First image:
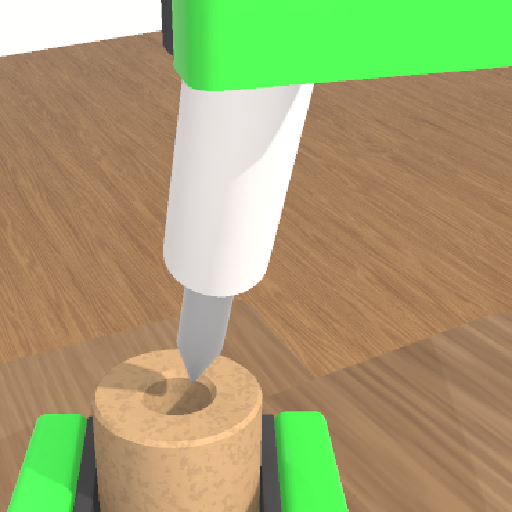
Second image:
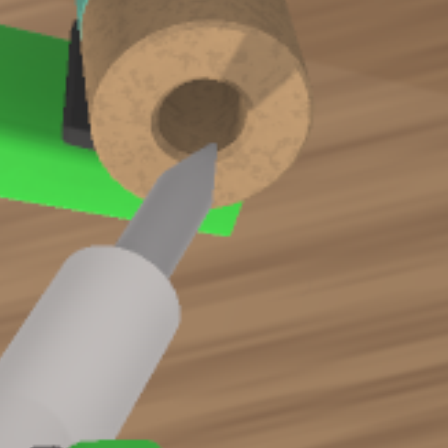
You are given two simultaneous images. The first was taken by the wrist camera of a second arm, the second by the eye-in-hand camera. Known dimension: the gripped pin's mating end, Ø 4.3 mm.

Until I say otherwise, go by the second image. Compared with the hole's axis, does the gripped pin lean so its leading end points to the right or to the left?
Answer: right

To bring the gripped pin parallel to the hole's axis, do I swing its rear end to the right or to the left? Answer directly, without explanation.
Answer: right

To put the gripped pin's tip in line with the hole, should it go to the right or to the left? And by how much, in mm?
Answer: 0.4 mm left

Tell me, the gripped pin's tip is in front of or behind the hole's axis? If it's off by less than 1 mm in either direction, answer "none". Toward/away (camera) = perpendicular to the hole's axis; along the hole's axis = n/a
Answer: behind

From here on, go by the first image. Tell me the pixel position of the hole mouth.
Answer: [177, 391]

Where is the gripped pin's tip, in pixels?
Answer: [193, 379]

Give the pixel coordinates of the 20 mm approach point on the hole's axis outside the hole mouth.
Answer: [171, 199]

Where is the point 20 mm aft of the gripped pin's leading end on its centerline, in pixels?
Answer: [217, 247]

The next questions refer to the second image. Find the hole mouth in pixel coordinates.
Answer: [203, 121]

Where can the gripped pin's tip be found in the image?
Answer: [213, 146]

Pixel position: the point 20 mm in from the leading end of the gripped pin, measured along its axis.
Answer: [114, 306]

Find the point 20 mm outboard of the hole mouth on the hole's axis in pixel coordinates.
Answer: [237, 289]

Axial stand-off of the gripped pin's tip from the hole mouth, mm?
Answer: 0.7 mm

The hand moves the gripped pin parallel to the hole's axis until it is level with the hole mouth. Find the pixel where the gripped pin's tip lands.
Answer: [212, 141]

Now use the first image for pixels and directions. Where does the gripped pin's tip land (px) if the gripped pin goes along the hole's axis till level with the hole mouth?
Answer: [193, 384]
